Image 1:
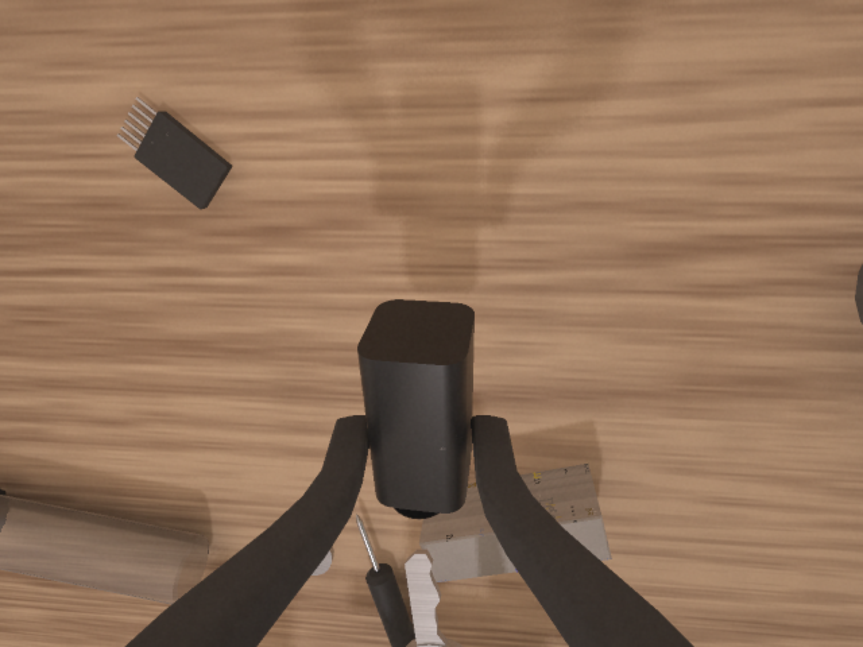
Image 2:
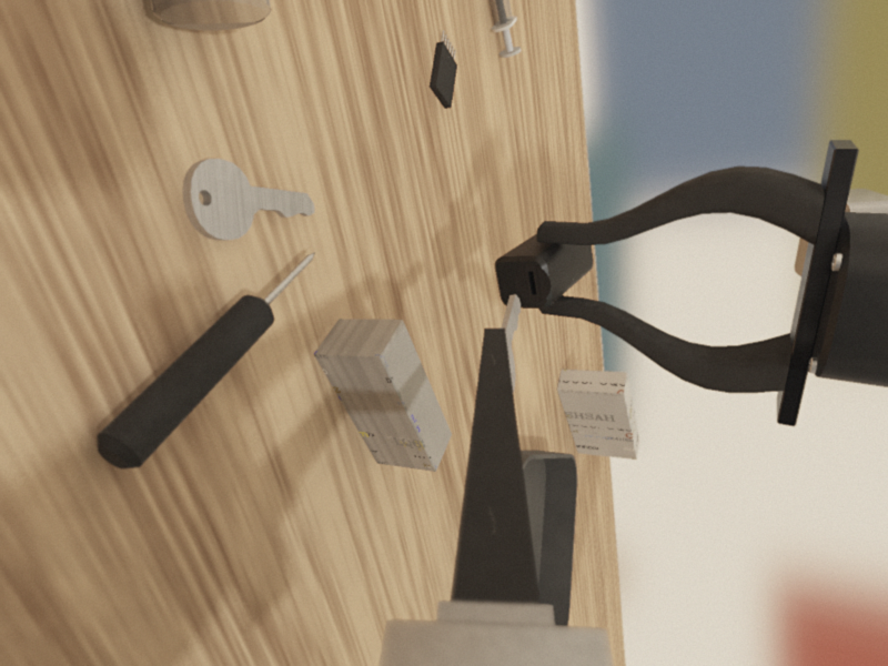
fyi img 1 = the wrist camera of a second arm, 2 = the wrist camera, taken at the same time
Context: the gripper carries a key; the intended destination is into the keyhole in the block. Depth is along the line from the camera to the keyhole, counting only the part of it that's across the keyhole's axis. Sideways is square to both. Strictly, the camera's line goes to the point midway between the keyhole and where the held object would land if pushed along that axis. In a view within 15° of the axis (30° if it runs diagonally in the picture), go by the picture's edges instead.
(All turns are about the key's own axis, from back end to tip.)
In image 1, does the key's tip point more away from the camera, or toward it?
Toward
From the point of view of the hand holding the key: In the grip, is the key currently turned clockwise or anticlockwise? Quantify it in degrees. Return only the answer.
14° anticlockwise
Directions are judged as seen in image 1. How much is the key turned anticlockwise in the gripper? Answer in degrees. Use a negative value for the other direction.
-14
